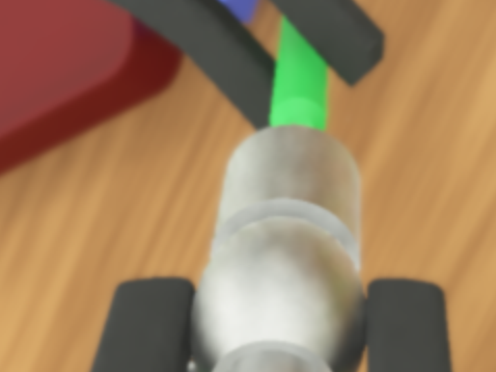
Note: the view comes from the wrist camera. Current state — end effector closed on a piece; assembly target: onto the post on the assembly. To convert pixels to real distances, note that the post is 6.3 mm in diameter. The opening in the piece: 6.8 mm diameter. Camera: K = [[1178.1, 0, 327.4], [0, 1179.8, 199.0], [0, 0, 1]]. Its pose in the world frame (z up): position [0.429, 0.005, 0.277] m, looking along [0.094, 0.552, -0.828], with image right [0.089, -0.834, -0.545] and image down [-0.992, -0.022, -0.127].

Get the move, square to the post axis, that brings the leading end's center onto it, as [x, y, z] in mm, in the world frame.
[-1.3, 0.5, -0.9]

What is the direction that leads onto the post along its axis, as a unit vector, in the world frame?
[0.63, 0.46, -0.63]

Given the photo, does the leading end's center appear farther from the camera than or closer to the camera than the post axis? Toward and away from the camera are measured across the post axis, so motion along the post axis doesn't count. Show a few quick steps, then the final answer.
Leading end at (293, 182), post at (297, 128)
Gap along the axis ≈ 13.7 mm
Pushed straight on, it lands at (298, 115)
Its miss has a component of 12.6 px closer to the camera
Scale that way ≈ 7.73 px/mm
Offset = 12.6 / 7.73 = 1.6 mm
Answer: Closer

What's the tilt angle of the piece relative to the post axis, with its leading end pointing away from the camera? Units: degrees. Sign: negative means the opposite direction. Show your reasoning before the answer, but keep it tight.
Leading end at (293, 182)
20 mm back along its center line: (281, 298)
If it were straight, that would be at (283, 305)
The difference has a component of 6.3 px closer to the camera
At about 8.91 px/mm, that's 6.3 / 8.91 = 0.7 mm
Its tail end leans asin(0.7 / 20) = 2° that way, so its leading end points farther from the camera
Answer: 2

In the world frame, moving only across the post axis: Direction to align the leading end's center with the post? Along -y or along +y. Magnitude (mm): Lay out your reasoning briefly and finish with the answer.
Move right ≈ 0.1 mm, along [0.02, -0.82, -0.58]
Move farther from the camera ≈ 1.6 mm, along [-0.78, 0.35, -0.52]
y: 0.1 × -0.82 + 1.6 × 0.35 = 0.5 mm
Answer: +y, 0.5 mm

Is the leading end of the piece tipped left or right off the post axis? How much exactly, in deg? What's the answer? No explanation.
Right, 1°
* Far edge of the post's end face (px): (296, 141)
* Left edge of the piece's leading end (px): (226, 176)
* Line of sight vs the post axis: 30°
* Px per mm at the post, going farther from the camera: 7.7
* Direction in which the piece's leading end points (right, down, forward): [0.02, -0.52, 0.85]
